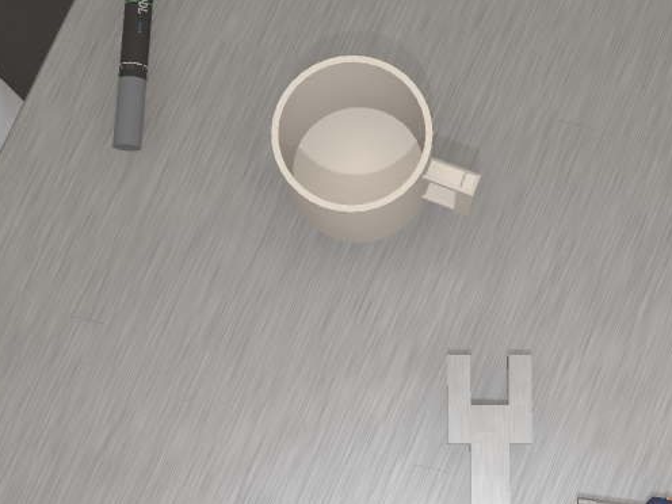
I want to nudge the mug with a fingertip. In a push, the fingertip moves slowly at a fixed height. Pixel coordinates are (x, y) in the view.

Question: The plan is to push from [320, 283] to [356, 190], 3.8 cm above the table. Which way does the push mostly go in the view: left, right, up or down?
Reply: up

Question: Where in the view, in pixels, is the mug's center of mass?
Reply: [366, 160]

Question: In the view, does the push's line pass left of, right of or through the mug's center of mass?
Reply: Through it

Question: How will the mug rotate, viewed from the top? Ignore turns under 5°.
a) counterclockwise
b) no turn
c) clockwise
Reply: b
